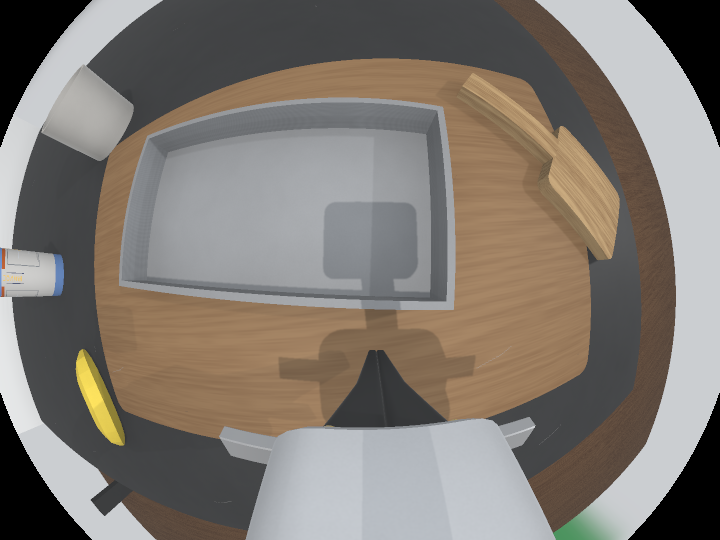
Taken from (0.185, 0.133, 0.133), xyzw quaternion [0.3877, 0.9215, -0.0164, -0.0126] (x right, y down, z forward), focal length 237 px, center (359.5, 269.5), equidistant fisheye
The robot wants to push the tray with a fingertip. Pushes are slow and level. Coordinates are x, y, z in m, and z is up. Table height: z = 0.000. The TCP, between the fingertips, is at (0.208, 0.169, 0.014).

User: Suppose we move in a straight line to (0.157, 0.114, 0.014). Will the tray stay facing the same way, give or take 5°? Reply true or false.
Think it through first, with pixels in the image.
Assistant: The push goes from (375, 358) to (369, 214).
In the image, it goes mostly up.
The center of mass is at (258, 200). Projected to the push's height, it's at (255, 196).
The push's line passes right of the center of mass.
Pushing up, right of the center of mass, turns it counterclockwise.
Answer: false
